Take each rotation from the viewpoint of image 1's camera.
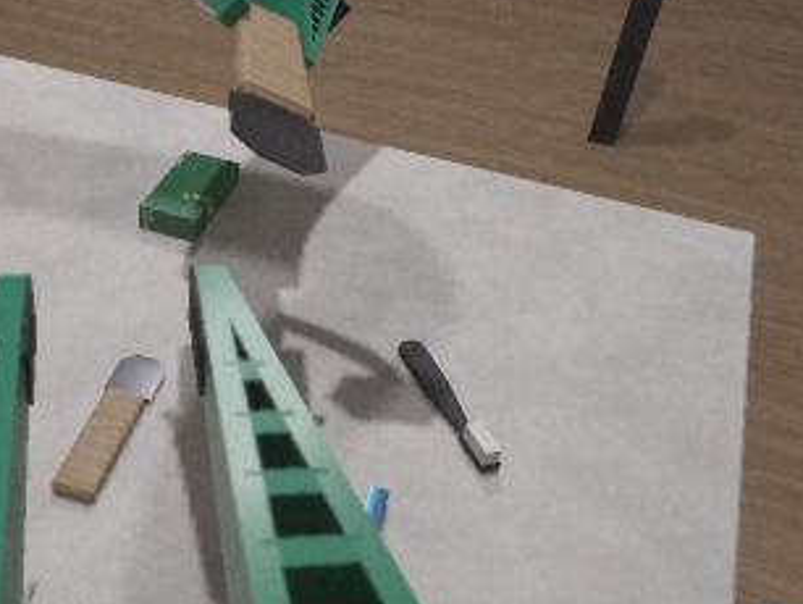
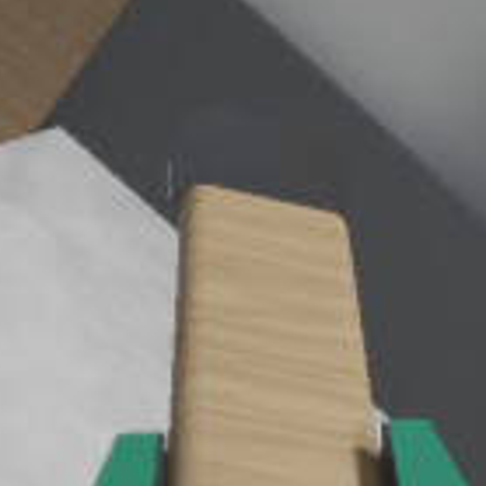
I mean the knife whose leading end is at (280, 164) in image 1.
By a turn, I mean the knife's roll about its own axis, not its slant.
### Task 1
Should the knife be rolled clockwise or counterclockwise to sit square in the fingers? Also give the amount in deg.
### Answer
clockwise, 17°
